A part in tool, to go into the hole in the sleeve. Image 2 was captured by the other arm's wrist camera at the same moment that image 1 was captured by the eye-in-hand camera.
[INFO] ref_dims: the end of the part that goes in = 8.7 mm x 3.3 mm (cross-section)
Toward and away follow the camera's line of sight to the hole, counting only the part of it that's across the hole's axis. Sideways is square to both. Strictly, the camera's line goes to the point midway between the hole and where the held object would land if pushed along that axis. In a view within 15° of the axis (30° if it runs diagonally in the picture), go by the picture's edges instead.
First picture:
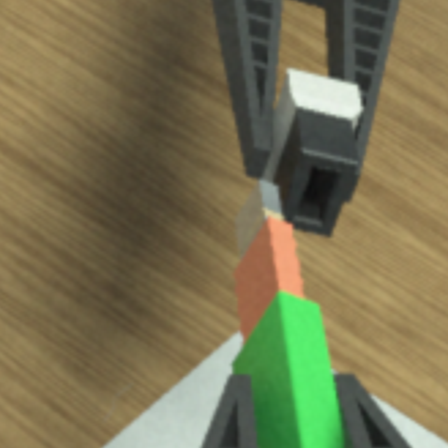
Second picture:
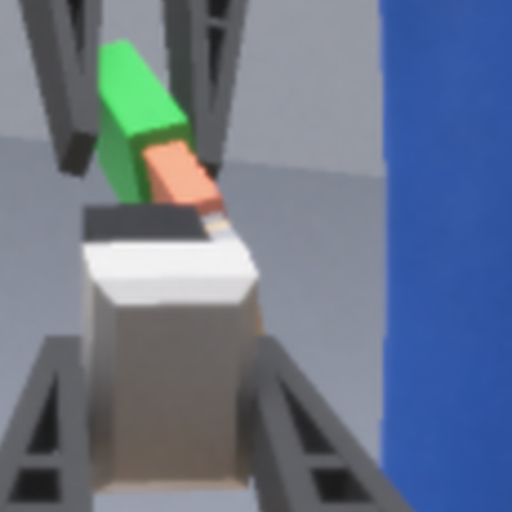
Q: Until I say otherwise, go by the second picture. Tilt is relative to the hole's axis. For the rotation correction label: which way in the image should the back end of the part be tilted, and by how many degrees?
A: Right, 3°
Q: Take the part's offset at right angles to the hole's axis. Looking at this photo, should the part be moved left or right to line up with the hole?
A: It should be moved left.
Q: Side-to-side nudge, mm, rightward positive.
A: -8.1 mm
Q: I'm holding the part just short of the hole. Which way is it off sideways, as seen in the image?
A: Right.
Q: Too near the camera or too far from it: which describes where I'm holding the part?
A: Too far from it.
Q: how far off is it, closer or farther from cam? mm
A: farther, 6.4 mm
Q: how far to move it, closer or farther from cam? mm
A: closer, 6.4 mm
